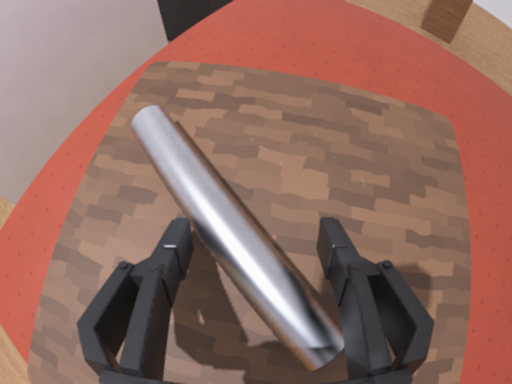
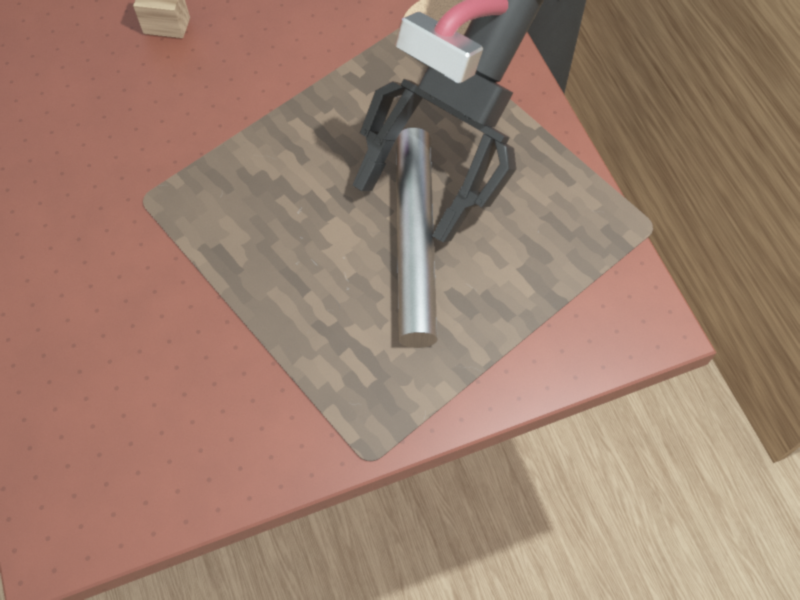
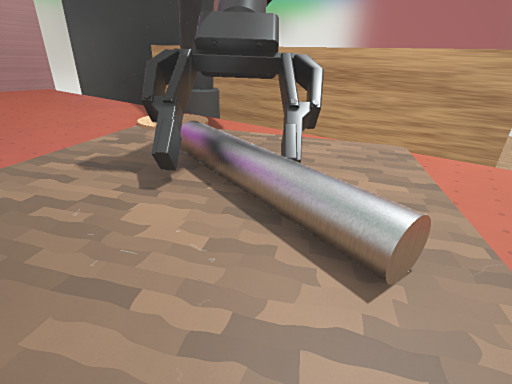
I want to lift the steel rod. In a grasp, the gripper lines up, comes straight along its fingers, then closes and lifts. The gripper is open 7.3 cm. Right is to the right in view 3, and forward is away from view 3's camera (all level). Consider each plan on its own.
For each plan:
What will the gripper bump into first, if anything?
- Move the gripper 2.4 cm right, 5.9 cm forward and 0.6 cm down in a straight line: The steel rod
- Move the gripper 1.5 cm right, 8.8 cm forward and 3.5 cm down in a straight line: The steel rod
